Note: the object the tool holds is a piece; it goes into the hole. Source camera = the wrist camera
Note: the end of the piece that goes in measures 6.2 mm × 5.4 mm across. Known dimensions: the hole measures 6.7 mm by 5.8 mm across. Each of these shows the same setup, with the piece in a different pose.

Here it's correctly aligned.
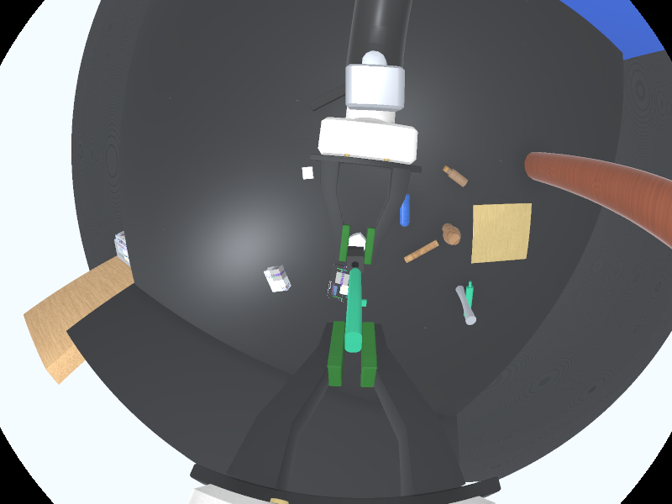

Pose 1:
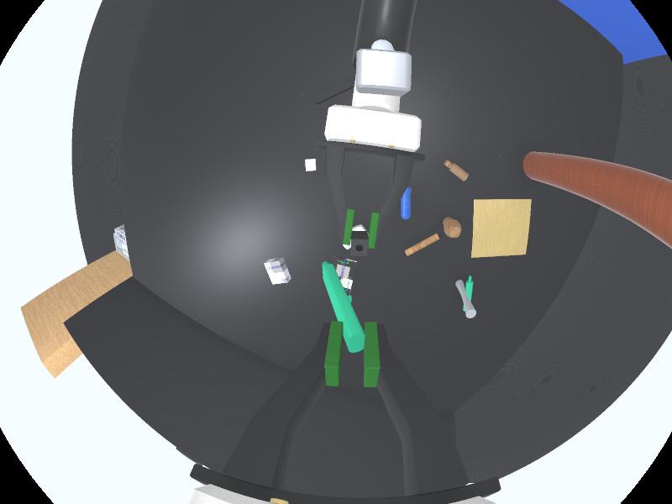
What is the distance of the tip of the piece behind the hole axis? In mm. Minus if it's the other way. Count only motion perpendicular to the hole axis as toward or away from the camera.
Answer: 9.2

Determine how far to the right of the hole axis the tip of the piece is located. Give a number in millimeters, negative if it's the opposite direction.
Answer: -25.8

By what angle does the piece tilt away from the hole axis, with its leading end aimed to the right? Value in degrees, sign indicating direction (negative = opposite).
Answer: -19
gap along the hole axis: 21.0 mm

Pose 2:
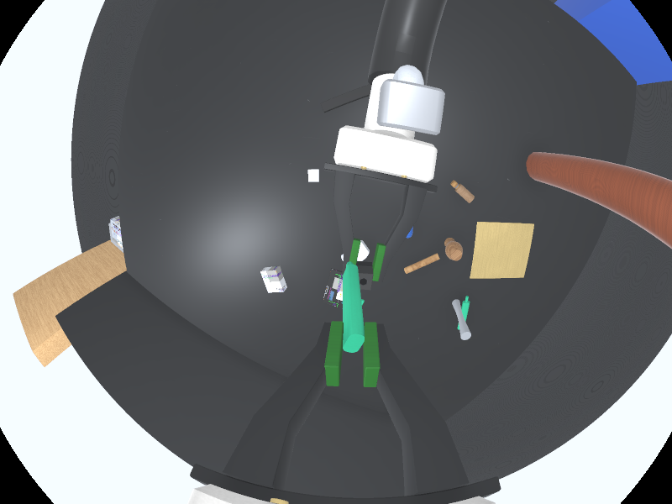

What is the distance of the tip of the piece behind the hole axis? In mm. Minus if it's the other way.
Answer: -16.6

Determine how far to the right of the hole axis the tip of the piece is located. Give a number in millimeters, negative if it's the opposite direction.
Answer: -11.2

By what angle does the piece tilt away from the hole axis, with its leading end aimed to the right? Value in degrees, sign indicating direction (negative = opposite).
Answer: -3
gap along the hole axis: 1.2 mm
